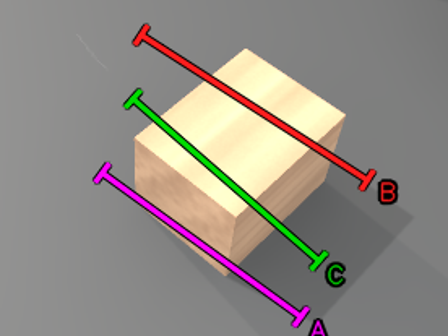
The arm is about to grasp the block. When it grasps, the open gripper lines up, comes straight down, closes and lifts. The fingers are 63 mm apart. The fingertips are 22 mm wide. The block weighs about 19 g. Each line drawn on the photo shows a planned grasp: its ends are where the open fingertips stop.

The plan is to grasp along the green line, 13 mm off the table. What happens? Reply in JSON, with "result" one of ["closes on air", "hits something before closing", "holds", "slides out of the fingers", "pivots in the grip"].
{"result": "holds"}
